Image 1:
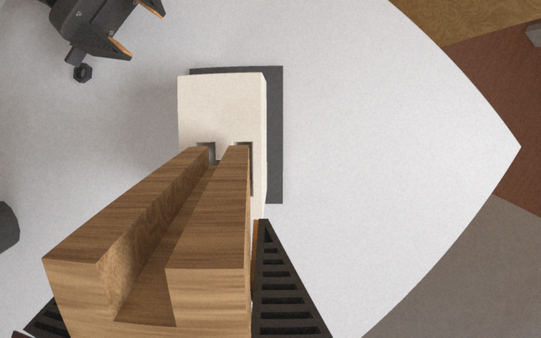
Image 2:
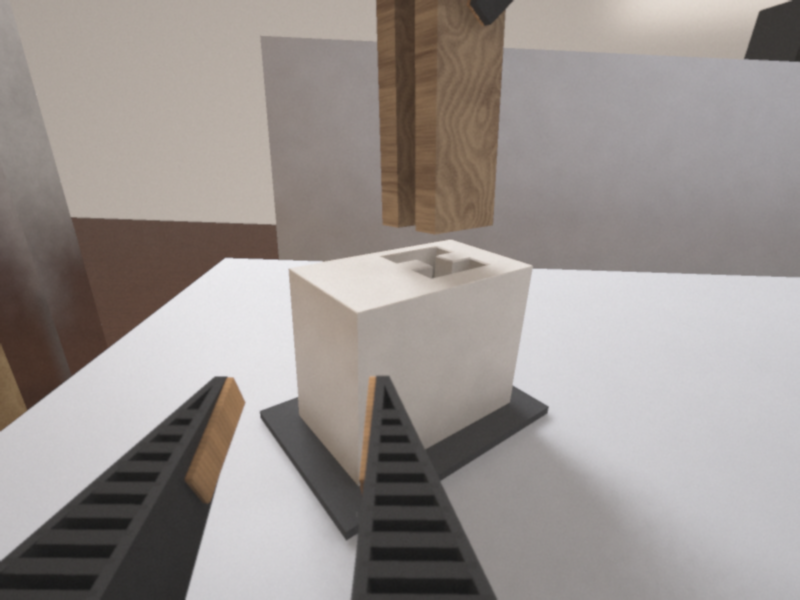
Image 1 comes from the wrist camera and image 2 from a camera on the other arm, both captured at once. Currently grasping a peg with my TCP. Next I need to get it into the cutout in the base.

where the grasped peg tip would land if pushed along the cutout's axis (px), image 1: (224, 169)
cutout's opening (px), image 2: (434, 260)
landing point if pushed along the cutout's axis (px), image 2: (434, 260)
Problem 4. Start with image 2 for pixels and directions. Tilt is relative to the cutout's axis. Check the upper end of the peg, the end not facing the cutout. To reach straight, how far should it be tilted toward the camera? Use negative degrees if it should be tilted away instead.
4°
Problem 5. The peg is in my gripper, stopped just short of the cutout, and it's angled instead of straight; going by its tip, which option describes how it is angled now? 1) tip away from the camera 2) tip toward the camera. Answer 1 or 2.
2
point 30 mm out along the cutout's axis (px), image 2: (439, 197)
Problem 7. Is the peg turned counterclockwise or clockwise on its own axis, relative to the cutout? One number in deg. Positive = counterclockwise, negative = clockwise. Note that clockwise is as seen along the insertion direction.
1
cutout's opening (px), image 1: (224, 169)
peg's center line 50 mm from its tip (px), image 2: (438, 108)
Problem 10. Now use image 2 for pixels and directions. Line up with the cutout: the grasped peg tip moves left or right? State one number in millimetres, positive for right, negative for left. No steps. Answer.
0.1
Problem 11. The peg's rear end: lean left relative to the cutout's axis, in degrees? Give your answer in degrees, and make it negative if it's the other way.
3
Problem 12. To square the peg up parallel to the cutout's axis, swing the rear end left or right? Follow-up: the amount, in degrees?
right, 3°
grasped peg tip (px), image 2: (437, 225)
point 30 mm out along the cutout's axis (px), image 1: (215, 180)
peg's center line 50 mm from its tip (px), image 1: (209, 200)
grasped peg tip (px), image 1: (219, 175)
